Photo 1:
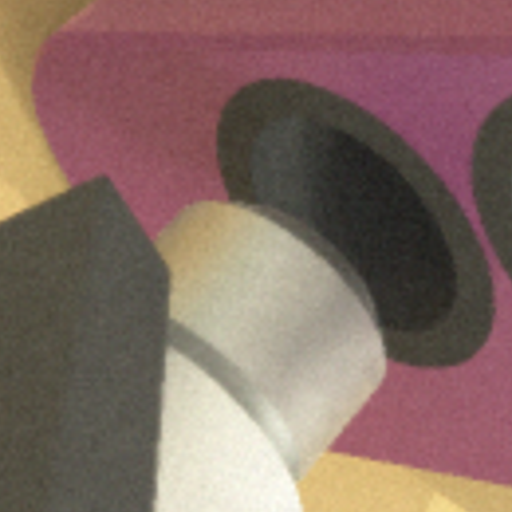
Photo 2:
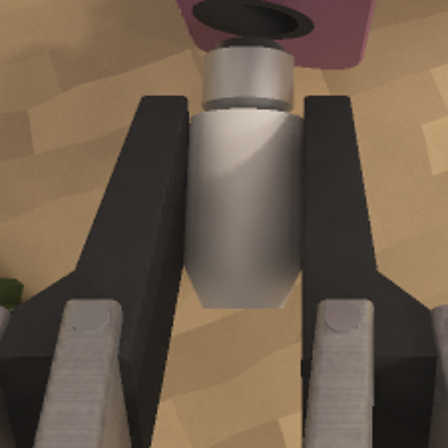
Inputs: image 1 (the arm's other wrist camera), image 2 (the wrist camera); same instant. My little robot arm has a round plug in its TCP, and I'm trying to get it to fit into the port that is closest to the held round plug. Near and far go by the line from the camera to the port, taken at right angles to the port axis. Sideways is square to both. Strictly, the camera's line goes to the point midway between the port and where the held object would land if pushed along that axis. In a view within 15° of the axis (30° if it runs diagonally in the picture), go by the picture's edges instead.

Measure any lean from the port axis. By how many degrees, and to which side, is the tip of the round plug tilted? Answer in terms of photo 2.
6° to the left

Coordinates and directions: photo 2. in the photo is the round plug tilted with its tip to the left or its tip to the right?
left

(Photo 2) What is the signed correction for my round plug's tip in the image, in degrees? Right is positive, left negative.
6°
